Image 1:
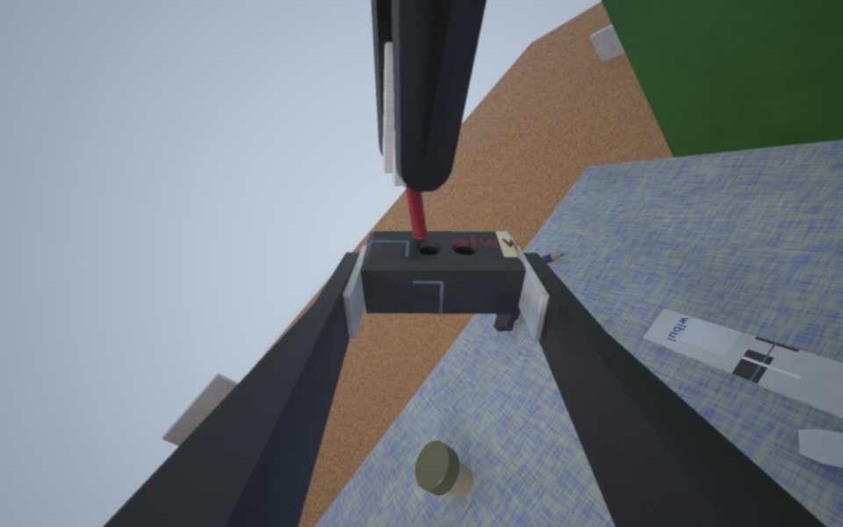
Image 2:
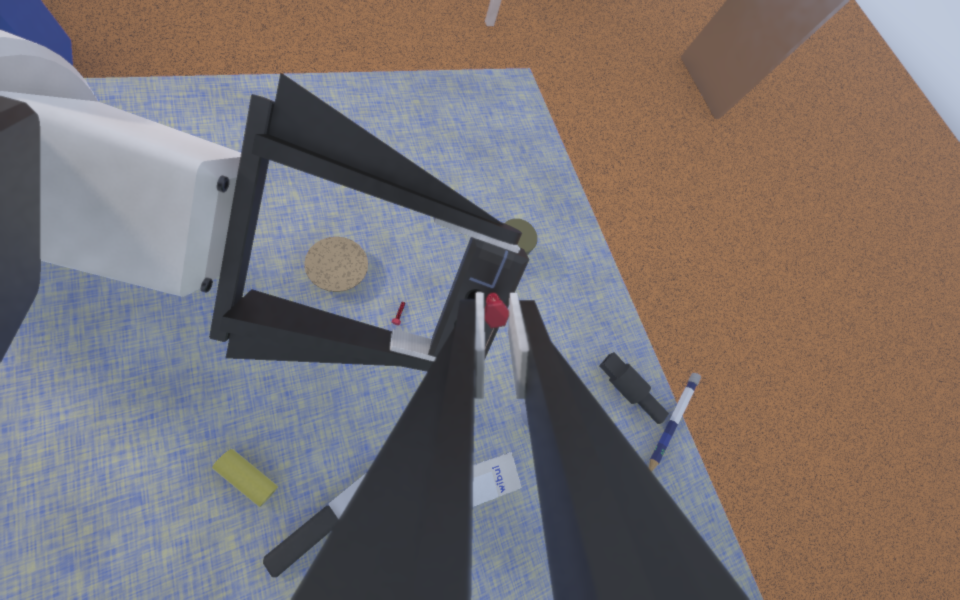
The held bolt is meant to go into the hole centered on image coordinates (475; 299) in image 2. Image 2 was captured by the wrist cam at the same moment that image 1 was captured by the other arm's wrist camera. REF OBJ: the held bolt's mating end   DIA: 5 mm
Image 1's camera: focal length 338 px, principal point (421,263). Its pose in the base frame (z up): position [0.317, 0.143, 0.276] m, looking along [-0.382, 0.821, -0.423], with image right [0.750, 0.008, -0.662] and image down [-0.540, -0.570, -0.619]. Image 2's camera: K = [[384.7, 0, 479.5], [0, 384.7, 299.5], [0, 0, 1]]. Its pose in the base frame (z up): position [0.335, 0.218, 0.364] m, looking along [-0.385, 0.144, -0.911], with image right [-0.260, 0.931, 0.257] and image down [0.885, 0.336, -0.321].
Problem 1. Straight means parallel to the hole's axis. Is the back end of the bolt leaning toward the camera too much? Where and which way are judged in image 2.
Yes

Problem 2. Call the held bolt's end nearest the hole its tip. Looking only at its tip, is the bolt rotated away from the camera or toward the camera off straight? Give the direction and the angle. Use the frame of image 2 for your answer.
Away from the camera, 7°
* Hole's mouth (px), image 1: (428,248)
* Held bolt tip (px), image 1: (420,235)
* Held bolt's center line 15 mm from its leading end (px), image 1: (414,195)
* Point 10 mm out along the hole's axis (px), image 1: (429,221)
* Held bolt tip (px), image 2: (492,299)
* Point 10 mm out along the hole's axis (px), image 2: (475,308)
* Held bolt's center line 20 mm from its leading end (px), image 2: (495,312)
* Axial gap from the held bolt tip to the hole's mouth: 1 mm
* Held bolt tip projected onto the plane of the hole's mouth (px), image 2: (492,298)
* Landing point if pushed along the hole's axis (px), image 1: (420,238)

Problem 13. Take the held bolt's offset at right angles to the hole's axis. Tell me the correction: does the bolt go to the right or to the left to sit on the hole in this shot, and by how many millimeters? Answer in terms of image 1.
To the right, 3 millimeters

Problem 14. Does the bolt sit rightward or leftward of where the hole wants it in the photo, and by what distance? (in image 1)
Leftward, 3 mm
